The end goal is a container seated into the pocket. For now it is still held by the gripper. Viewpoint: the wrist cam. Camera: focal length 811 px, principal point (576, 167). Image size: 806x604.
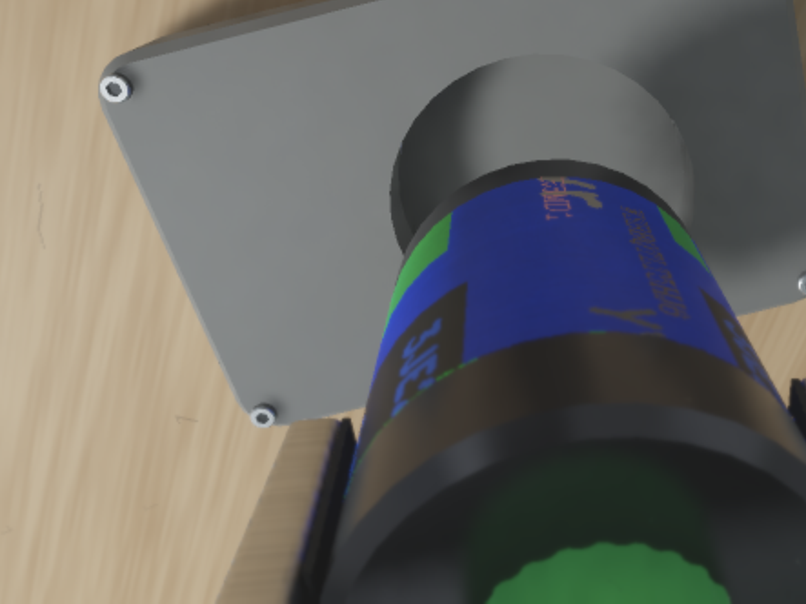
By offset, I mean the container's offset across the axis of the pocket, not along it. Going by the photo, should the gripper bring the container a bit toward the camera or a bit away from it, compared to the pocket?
A bit toward the camera, 9 mm.
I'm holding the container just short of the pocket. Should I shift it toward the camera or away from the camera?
I should shift it toward the camera.
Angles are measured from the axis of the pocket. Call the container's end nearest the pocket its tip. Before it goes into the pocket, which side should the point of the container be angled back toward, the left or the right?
It should be angled back toward the right.
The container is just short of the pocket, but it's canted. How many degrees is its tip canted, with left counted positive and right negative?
+2°
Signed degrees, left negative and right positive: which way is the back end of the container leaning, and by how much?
+2°
